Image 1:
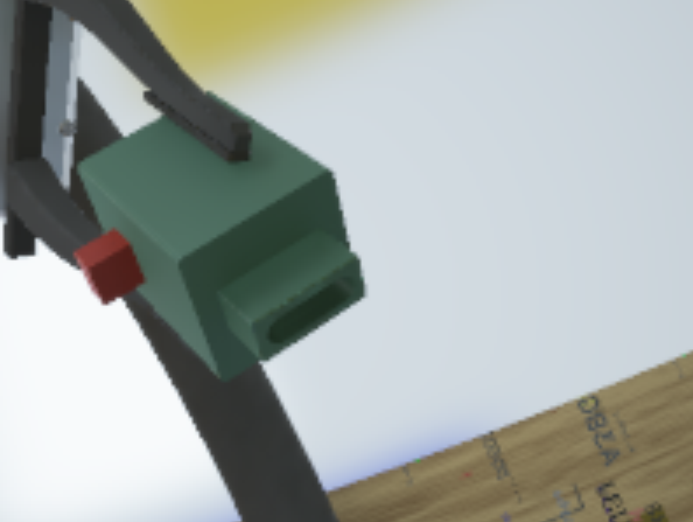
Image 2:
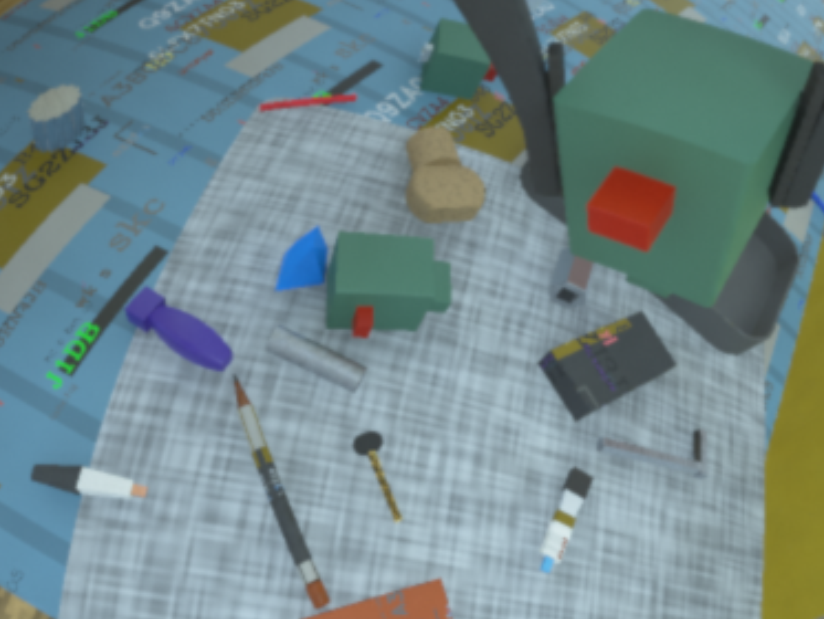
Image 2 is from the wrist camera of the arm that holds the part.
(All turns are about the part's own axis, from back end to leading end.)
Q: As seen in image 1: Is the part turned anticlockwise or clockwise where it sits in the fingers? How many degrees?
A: Anticlockwise, 25.5 degrees

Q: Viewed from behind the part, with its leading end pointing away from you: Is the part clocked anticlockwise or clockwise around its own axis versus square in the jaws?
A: Clockwise

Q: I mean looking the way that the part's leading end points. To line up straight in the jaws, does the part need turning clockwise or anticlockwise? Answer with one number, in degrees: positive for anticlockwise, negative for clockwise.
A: 25.5
